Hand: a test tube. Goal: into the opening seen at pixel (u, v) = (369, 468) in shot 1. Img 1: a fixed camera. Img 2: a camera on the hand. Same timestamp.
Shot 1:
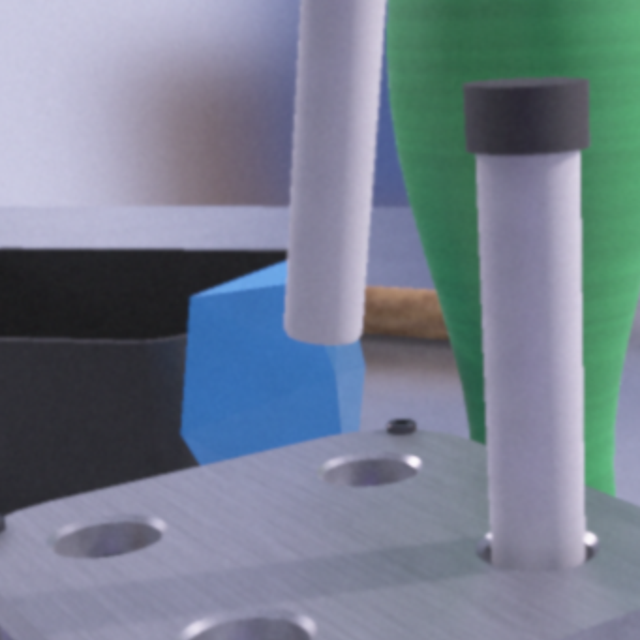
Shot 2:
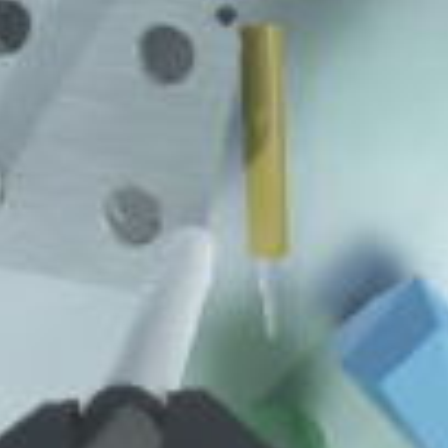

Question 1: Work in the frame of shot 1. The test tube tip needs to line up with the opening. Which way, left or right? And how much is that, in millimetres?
5.5 mm right
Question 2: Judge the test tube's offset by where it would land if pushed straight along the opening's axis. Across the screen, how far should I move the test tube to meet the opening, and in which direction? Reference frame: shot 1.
5.5 mm to the right
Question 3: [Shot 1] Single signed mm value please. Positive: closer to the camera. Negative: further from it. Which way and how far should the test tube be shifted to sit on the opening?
14.7
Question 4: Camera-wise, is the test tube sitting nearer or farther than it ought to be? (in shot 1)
farther
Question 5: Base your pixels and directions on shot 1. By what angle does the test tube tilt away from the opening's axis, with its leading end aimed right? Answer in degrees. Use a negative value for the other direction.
-8
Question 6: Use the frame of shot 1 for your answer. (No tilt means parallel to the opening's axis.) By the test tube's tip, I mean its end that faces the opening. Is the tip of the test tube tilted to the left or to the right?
The tip is tilted to the left.
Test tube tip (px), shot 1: [322, 336]
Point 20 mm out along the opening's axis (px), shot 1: [360, 335]
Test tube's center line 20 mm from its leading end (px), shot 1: [330, 203]
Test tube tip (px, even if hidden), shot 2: [192, 250]
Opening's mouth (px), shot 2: [133, 215]
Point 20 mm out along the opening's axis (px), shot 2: [128, 230]
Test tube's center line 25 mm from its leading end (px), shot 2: [179, 284]
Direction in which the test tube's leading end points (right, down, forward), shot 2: [0.10, -0.40, 0.91]
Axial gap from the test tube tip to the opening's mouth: 16.9 mm
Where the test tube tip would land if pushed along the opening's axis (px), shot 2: [193, 236]
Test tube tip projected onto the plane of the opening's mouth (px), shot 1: [331, 441]
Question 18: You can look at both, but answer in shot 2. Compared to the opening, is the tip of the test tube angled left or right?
Right.
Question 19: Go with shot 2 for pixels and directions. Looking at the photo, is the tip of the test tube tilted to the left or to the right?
To the right.
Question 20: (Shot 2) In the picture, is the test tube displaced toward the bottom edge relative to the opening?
Yes
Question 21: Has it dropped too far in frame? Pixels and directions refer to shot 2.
Yes
